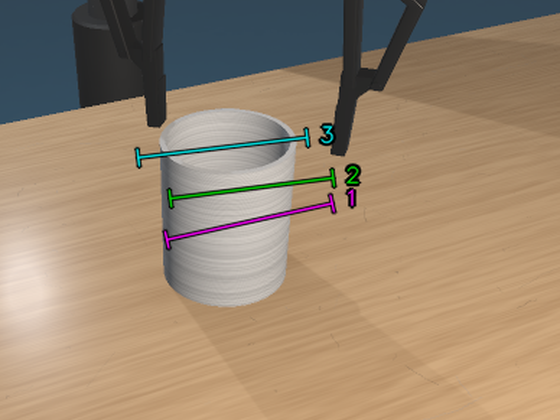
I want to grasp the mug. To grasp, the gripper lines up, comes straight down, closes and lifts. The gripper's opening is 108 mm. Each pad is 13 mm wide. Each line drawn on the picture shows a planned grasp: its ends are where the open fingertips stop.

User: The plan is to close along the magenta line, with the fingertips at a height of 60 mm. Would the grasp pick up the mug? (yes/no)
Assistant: no
